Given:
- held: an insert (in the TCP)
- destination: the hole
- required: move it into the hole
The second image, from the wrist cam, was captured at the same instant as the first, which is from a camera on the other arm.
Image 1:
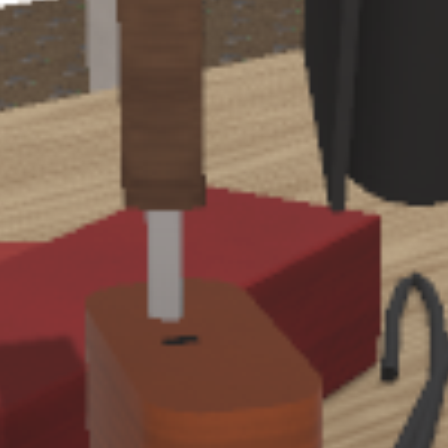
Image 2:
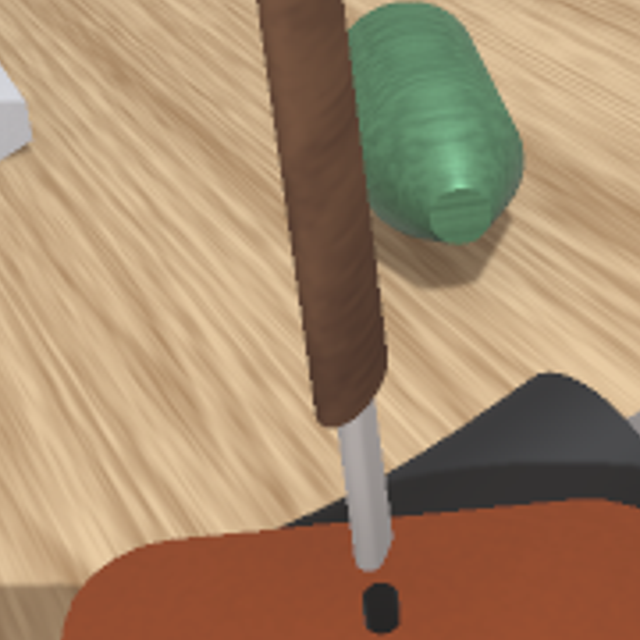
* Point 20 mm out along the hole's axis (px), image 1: [177, 155]
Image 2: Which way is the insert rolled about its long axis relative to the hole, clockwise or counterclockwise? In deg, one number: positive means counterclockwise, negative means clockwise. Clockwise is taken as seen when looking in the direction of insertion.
-21.1
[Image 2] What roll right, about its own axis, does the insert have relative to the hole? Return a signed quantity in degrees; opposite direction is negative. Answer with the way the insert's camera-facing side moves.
-21.1
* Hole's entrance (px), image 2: [381, 607]
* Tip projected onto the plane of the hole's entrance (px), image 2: [379, 588]
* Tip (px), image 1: [166, 316]
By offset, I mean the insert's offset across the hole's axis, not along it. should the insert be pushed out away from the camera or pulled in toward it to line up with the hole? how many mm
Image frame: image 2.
pulled in toward the camera, 2 mm
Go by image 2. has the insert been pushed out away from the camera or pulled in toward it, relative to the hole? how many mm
pushed out away from the camera, 2 mm
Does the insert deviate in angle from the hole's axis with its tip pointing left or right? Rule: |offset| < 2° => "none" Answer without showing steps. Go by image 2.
none
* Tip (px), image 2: [374, 550]
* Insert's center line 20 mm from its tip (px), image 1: [162, 129]
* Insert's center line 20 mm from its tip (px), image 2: [336, 263]
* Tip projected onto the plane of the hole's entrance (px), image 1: [166, 342]
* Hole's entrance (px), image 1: [181, 340]
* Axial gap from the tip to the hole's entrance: 3 mm
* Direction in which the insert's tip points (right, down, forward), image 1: [0.02, 0.96, 0.29]
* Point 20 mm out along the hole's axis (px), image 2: [343, 321]
